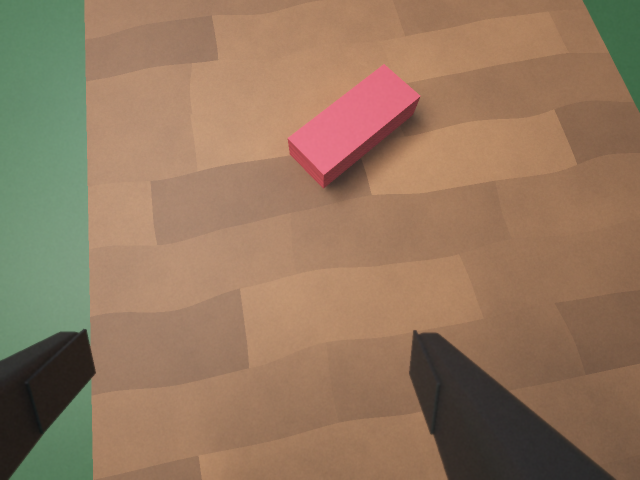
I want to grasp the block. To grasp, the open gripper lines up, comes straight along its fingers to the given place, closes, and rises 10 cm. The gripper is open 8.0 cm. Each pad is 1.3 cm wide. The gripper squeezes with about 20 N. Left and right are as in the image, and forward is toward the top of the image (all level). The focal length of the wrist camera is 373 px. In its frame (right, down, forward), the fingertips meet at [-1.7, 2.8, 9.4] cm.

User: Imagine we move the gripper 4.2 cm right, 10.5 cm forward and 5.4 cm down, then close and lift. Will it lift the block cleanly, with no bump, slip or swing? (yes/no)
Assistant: yes

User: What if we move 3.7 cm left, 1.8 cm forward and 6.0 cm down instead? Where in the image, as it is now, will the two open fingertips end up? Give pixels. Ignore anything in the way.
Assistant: [93, 305] and [285, 305]

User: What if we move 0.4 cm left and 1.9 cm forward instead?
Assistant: [87, 276] and [389, 278]

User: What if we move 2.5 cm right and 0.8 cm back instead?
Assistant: [187, 387] and [514, 388]

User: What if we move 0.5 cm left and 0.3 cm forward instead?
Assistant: [72, 337] and [389, 338]

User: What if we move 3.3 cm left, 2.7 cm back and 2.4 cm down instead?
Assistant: [10, 449] and [285, 449]
